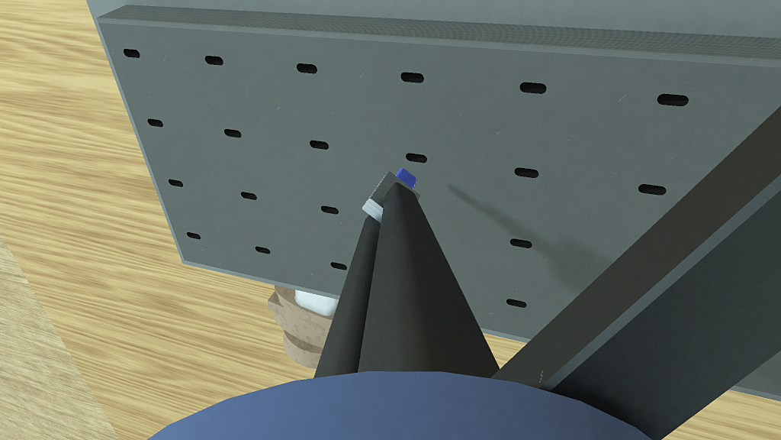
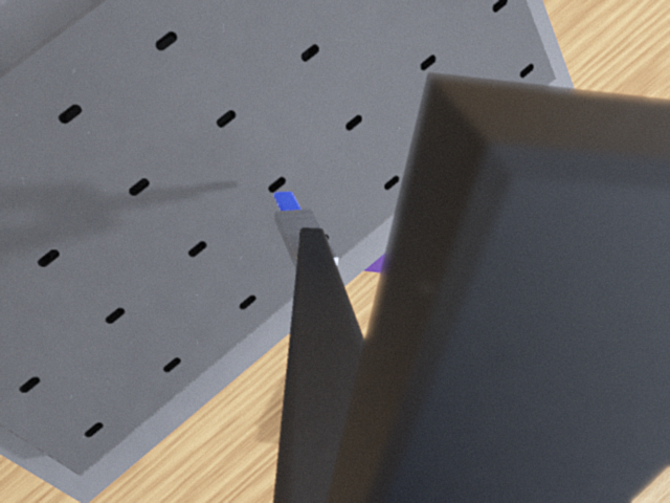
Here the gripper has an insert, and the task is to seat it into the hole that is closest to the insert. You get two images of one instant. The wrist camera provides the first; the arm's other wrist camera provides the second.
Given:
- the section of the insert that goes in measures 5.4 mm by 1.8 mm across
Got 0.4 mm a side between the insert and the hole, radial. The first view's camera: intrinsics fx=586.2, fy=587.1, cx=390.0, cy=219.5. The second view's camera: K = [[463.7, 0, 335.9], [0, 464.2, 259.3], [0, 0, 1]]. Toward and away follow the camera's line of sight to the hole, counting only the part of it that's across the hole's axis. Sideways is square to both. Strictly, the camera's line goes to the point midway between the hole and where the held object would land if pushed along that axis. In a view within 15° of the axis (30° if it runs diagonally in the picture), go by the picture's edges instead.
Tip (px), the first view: x=408, y=175
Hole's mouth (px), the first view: x=416, y=158
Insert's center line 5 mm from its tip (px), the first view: x=404, y=181
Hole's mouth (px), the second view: x=277, y=184
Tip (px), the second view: x=283, y=194
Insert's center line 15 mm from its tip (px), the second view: x=297, y=224
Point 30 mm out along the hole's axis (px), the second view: x=305, y=204
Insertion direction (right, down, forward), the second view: [-0.34, -0.30, 0.89]
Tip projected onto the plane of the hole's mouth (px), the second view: x=275, y=188
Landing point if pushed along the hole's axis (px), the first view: x=420, y=156
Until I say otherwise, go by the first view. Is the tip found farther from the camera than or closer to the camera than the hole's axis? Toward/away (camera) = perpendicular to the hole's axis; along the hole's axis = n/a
Closer
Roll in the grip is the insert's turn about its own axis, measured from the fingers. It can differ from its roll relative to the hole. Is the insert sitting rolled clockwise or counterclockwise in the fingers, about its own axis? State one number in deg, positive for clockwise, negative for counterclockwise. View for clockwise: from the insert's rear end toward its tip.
0
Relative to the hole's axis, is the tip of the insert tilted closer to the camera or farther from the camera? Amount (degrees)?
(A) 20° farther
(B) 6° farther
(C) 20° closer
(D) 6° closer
A
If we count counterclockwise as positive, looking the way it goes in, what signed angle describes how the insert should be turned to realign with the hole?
36°
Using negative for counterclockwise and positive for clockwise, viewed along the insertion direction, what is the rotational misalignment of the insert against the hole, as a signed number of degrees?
+36°
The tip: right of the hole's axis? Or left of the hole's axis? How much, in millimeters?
Right, 0.7 mm
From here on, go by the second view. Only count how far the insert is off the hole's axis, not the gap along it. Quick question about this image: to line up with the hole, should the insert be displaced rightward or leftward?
It should be displaced rightward.
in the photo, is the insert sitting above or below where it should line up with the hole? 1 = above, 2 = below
2
